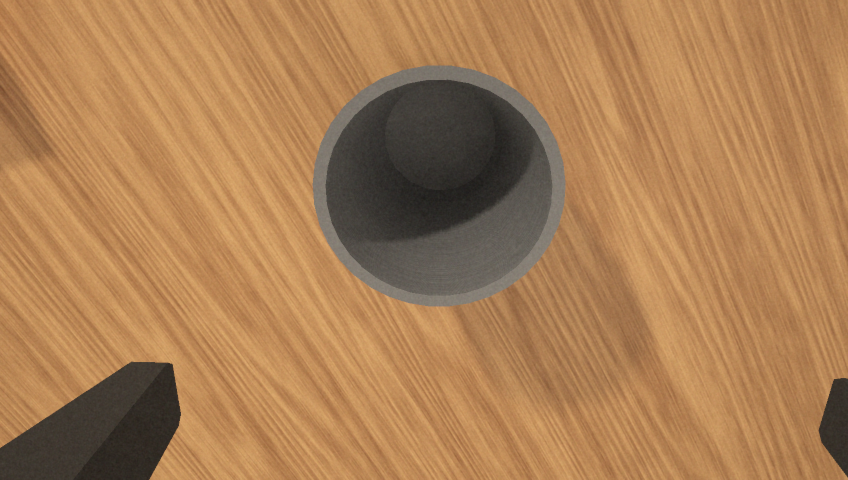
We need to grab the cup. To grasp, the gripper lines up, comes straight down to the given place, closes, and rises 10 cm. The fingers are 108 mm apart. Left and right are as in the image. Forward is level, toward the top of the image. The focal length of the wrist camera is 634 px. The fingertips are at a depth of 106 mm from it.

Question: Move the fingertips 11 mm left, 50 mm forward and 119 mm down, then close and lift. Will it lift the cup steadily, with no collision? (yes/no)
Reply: no

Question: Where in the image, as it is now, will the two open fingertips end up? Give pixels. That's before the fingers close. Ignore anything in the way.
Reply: (266, 29) and (613, 33)

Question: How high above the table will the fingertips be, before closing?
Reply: 27 mm

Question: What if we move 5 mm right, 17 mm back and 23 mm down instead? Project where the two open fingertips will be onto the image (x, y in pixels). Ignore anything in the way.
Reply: (253, 393) and (768, 405)

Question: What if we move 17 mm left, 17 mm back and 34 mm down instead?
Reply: (172, 360) and (646, 371)

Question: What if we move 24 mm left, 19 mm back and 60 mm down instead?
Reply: (184, 313) and (589, 321)

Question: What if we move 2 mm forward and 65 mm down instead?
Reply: (273, 236) and (687, 244)

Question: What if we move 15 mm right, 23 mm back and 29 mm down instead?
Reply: (308, 400) and (796, 412)
